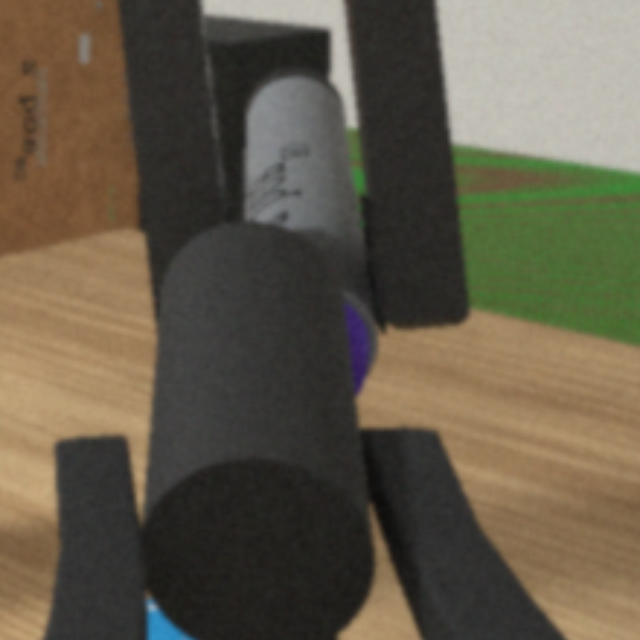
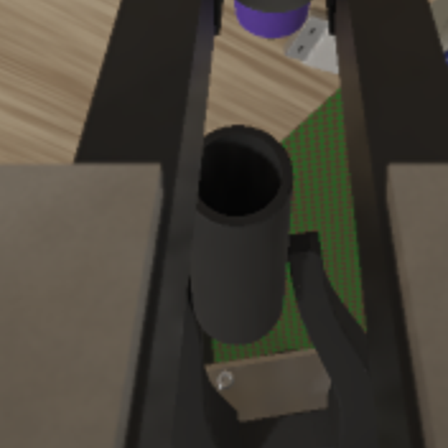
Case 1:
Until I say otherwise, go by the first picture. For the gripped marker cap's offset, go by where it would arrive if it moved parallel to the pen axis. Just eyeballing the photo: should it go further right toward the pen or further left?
It should go further right.

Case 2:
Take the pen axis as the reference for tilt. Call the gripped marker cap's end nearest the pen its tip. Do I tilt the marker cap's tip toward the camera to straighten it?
No.

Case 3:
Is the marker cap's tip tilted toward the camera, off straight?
Yes.

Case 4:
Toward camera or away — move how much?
17.5 mm away from the camera.

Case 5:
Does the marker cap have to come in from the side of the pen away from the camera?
No

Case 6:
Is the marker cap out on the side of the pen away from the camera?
No
